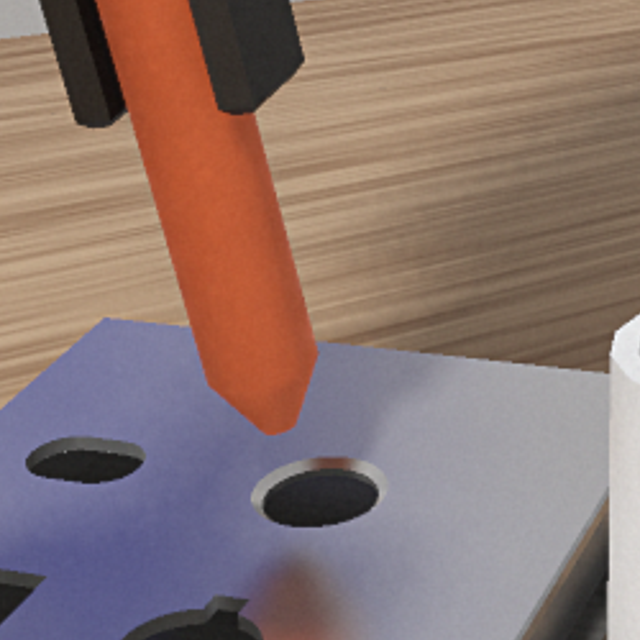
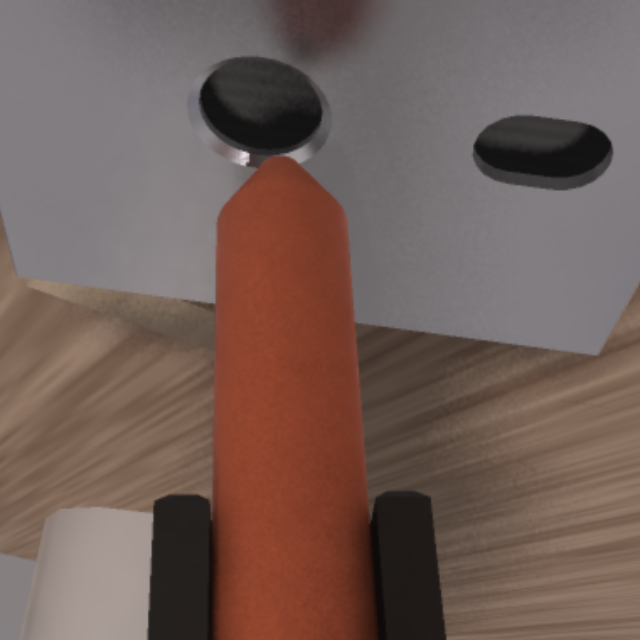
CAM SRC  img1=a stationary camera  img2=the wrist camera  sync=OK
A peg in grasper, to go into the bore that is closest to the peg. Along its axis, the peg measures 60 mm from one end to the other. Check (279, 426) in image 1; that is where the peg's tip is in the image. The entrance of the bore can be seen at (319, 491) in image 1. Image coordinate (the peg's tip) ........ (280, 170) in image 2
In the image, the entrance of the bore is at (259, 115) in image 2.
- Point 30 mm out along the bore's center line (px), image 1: (290, 246)
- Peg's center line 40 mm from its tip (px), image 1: (184, 84)
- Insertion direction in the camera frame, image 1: [0.06, 0.91, 0.42]
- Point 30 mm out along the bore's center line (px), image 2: (214, 351)
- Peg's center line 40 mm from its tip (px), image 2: (291, 544)
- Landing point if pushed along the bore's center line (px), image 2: (290, 108)
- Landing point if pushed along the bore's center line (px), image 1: (287, 494)
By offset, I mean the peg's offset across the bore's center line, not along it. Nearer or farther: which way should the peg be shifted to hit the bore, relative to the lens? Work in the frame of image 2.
Farther
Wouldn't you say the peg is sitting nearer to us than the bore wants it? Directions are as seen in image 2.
Yes
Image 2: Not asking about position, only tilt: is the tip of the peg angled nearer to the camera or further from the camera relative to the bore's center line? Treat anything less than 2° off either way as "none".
none
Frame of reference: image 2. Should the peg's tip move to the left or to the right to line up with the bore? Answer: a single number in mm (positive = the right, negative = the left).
-3.1
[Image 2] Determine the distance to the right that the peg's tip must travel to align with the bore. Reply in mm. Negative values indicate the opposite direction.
-3.1
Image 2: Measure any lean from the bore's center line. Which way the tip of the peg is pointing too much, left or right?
It points too much to the left.
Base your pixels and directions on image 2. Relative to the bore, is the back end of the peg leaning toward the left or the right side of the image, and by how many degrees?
Toward the right side, 8 degrees
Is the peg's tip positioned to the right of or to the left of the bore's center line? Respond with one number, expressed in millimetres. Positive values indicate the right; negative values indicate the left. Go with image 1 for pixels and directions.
-3.5
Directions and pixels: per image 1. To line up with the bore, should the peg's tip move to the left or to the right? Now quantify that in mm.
Right, 3.5 mm
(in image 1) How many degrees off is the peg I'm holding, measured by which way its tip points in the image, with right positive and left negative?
8°
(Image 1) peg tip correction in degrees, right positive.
-8
